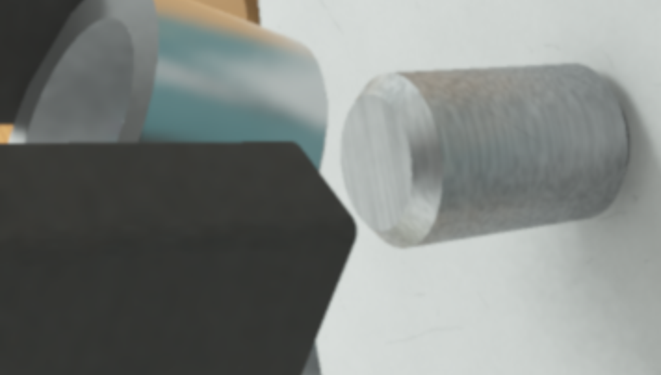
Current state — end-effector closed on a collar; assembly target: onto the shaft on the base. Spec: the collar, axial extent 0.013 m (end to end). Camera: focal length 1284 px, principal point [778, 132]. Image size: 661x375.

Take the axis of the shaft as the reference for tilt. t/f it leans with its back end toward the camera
true

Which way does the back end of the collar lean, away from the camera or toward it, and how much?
Toward the camera, 5 degrees.

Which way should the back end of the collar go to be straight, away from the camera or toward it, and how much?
Away from the camera, 5 degrees.

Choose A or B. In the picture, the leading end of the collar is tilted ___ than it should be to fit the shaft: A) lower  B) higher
A

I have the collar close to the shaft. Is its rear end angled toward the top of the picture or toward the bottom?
Top

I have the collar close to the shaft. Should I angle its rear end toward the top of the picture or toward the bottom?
Bottom

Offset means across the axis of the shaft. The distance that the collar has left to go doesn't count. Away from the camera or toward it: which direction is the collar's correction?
Away from the camera.
